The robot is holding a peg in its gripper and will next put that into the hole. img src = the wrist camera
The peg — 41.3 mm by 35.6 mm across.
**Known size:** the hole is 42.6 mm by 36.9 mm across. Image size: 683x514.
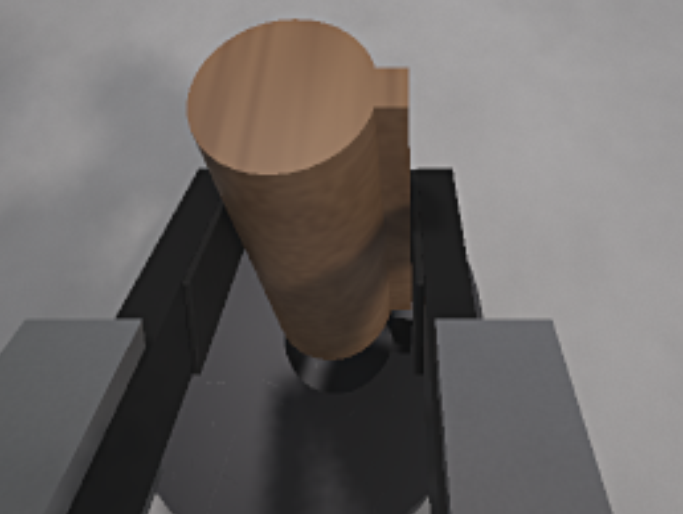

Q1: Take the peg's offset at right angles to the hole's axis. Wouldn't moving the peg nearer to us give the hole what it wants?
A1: Yes

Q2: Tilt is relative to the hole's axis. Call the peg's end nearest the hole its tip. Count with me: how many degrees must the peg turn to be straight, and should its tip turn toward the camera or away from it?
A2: 2 degrees, away from the camera.

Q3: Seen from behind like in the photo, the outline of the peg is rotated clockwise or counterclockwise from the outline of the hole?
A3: counterclockwise

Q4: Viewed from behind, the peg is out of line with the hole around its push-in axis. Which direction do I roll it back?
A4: Clockwise

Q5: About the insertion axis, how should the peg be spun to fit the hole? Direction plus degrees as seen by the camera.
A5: CW 5°
